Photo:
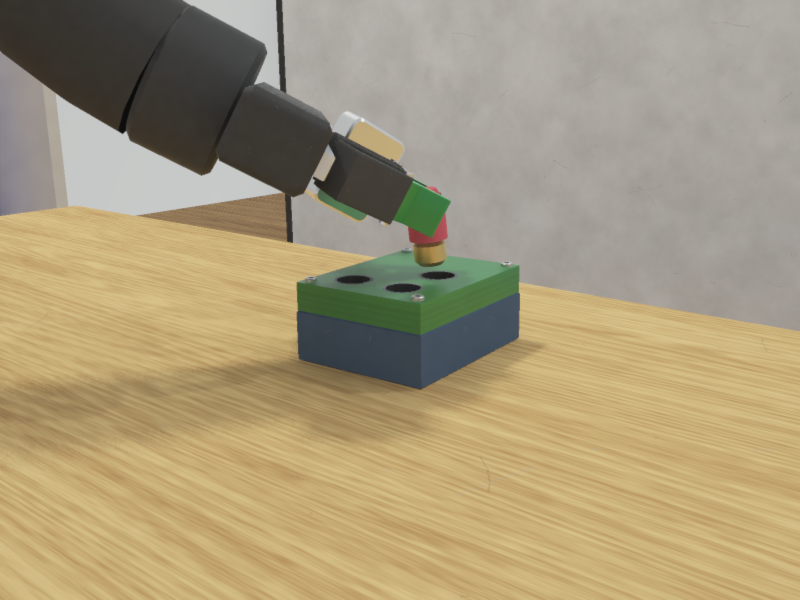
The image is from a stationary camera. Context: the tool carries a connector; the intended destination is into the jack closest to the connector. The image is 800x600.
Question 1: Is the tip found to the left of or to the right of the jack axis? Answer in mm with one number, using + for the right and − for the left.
-3.6

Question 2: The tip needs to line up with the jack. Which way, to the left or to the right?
Right

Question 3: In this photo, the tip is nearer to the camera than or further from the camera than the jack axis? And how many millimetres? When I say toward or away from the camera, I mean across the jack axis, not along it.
Unclear from this view: probably between 8.0 mm nearer and 2.0 mm further. I'd look again from closer, or from another side.

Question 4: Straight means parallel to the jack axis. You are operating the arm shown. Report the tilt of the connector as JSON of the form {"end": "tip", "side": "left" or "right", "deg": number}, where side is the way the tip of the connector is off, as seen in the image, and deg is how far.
{"end": "tip", "side": "right", "deg": 6}

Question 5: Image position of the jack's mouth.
(438, 275)

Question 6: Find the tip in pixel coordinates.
(431, 264)

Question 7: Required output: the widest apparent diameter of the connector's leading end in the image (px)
23 px

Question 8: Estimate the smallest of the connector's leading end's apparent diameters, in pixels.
6 px

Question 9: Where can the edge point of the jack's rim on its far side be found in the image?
(438, 271)

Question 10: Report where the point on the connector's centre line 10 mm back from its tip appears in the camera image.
(429, 246)

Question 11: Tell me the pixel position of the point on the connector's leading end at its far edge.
(431, 261)

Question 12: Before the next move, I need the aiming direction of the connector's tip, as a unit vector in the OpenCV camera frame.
[0.12, 0.95, 0.28]

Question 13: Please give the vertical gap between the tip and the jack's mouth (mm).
6.5 mm

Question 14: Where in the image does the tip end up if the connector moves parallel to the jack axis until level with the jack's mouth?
(431, 275)

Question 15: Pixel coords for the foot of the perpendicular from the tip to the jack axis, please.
(438, 263)

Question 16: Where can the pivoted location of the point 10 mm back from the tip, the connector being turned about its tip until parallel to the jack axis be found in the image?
(431, 245)
